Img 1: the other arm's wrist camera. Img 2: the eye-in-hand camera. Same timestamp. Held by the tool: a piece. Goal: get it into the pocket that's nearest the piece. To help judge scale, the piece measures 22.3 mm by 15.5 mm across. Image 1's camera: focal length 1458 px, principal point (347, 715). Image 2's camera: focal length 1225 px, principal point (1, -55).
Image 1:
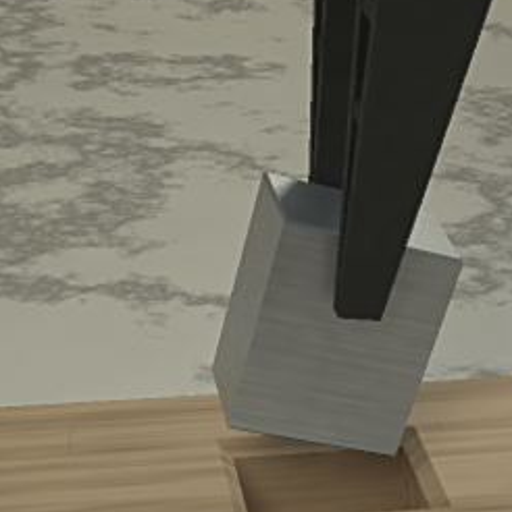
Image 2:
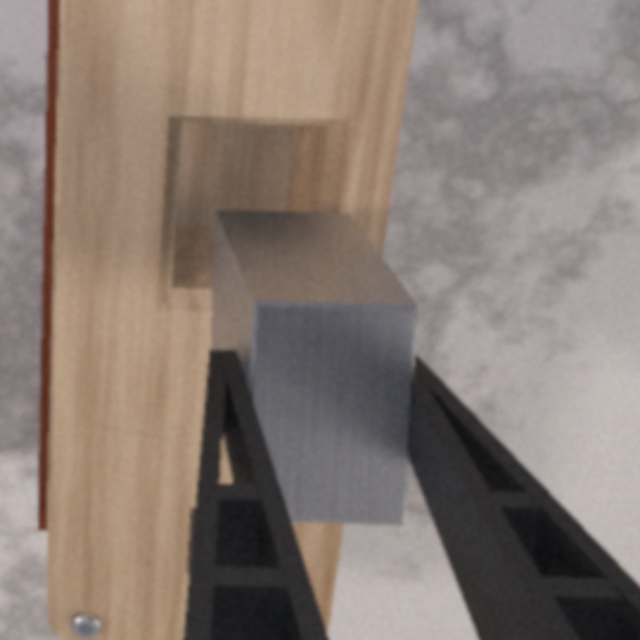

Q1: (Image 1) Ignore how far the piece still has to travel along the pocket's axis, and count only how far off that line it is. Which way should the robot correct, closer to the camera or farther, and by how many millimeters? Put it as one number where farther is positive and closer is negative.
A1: +2.9 mm

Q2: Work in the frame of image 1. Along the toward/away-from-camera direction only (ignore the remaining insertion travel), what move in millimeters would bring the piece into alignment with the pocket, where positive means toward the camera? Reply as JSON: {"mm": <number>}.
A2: {"mm": -2.9}

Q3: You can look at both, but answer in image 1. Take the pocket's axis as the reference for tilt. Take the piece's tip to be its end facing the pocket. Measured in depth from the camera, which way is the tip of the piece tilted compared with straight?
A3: Toward the camera

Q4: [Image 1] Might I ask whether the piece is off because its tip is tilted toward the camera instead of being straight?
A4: Yes

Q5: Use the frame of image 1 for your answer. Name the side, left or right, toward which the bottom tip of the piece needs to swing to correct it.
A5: right

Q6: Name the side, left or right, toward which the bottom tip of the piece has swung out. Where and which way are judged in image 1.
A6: left

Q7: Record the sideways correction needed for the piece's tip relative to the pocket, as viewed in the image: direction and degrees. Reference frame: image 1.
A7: Right, 14.6°

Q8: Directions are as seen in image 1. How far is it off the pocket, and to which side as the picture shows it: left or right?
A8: 4.1 mm to the left
